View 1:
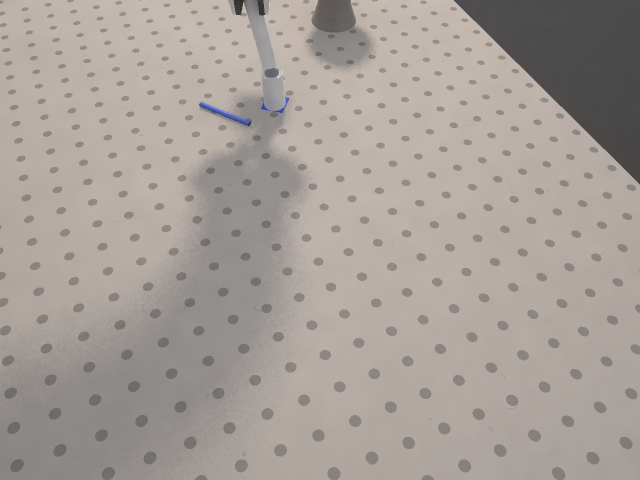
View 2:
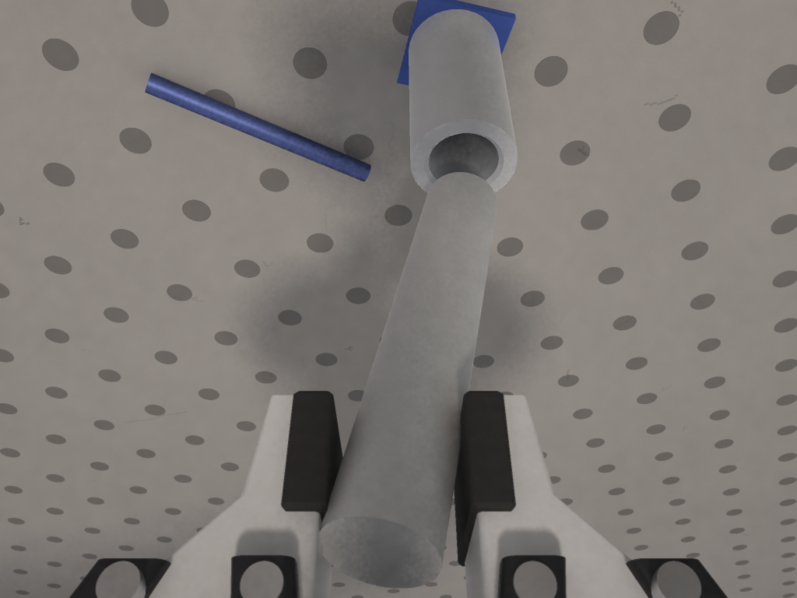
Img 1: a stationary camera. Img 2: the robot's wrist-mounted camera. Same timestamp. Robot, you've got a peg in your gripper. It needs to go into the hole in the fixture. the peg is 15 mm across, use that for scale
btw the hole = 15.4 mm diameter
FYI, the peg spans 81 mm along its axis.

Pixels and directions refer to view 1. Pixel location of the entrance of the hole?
[271, 72]

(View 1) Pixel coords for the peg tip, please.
[269, 65]

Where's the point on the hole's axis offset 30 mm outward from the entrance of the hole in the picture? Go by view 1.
[269, 48]

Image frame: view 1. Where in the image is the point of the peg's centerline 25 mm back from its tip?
[263, 42]

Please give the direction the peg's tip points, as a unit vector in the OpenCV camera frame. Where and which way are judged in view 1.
[0.20, 0.73, 0.66]

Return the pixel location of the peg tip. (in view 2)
[461, 203]

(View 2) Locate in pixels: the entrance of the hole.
[463, 164]

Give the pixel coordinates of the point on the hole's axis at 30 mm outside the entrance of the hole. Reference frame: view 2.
[473, 269]

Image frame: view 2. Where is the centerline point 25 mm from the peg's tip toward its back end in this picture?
[445, 273]

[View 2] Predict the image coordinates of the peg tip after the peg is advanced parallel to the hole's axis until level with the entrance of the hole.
[458, 171]

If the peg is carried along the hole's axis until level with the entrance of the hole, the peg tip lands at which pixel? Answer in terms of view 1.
[270, 73]

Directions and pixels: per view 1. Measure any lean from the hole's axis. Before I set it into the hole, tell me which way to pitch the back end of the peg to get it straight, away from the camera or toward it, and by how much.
Toward the camera by 15°

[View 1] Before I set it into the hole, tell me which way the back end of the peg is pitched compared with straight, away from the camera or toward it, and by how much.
Away from the camera by 15°

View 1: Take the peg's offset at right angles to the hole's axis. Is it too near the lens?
Yes

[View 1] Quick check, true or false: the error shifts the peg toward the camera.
True

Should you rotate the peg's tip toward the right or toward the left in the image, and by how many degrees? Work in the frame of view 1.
Toward the left, 9°

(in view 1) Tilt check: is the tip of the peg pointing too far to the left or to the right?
right

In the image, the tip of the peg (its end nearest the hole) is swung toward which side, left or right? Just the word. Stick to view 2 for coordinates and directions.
right
